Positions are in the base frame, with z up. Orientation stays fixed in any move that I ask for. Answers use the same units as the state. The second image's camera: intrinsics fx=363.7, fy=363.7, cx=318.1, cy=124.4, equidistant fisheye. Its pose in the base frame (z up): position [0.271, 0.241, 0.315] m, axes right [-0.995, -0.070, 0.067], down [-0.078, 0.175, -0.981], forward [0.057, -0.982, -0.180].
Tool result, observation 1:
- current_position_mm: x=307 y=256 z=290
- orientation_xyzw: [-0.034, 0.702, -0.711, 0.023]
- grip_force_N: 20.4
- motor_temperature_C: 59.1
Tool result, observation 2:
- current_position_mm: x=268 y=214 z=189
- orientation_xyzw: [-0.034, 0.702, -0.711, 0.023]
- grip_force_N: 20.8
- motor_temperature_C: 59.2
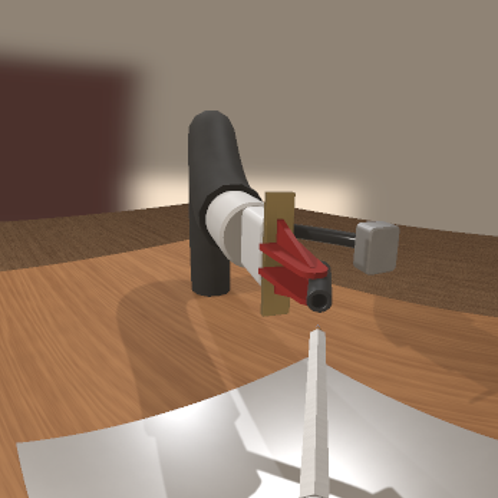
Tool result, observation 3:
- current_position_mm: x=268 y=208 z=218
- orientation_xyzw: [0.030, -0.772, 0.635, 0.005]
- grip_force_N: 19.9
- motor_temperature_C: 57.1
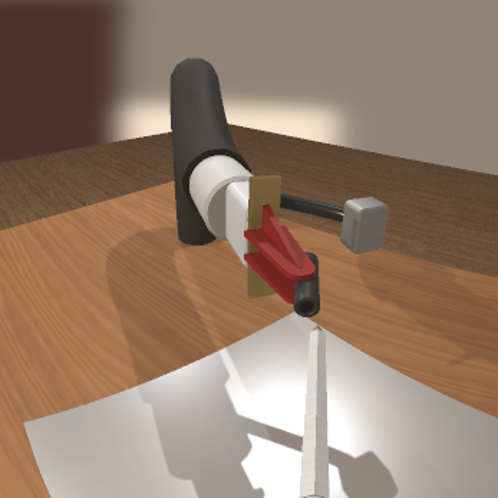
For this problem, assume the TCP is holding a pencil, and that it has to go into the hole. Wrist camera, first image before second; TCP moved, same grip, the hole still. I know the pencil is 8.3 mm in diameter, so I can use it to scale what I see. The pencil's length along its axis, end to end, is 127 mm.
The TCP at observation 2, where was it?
x=268 y=214 z=189

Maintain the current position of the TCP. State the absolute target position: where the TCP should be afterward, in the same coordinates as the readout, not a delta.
x=268 y=208 z=218
